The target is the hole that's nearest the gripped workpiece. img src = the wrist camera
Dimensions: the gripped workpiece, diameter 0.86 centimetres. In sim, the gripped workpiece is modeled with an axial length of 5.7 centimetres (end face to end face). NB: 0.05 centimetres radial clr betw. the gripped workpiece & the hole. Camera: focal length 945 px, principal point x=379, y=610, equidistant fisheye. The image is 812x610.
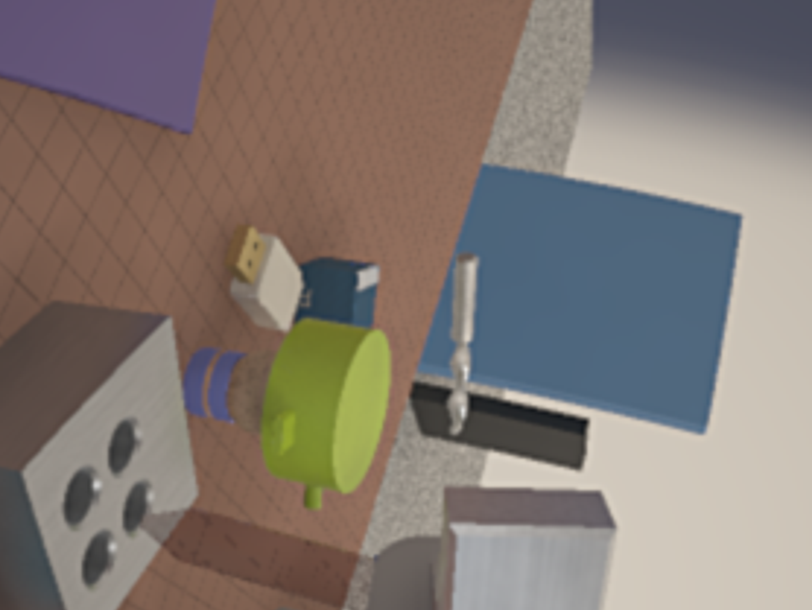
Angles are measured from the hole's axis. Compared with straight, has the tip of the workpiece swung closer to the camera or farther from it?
closer

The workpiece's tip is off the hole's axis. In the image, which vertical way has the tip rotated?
Up

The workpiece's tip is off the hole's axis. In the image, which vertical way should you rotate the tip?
Down

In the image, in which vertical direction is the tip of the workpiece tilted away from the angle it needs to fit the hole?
Up

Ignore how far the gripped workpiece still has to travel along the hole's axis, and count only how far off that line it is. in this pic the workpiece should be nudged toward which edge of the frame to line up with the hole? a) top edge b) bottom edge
a

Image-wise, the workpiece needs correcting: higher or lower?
Higher

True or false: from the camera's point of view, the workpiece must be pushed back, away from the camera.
True

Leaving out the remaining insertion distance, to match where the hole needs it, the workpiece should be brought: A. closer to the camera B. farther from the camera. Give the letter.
B
